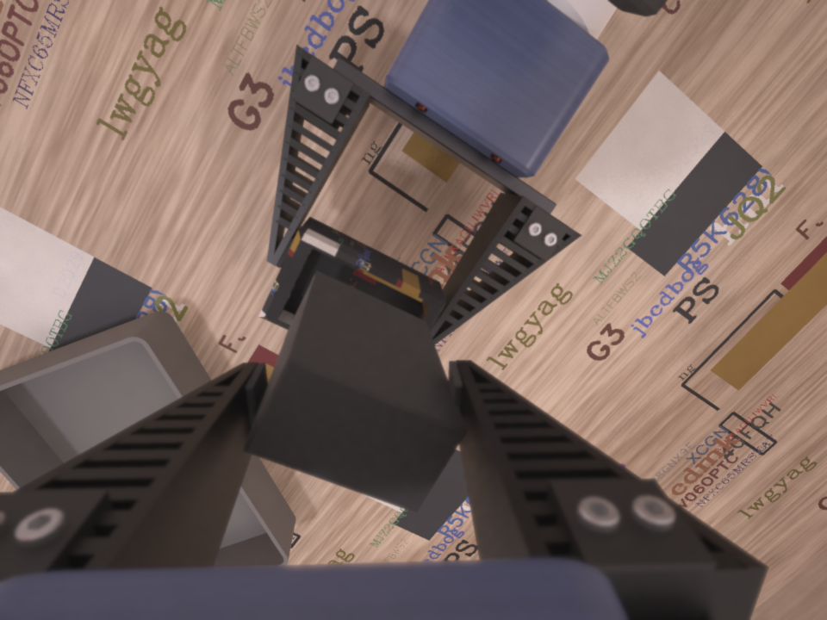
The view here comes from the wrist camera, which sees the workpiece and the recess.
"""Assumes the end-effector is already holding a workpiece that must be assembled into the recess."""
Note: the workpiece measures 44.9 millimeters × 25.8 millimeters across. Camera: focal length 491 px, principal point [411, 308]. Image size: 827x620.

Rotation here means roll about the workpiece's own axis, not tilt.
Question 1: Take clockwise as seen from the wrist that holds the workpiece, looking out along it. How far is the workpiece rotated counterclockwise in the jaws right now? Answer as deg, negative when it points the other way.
-27

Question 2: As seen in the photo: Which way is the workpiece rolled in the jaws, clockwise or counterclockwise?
clockwise

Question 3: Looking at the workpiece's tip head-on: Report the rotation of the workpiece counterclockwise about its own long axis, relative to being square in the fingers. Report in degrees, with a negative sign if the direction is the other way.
+27

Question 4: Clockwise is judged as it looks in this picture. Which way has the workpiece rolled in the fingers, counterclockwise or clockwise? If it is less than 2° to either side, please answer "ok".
clockwise

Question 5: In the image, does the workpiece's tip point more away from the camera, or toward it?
away
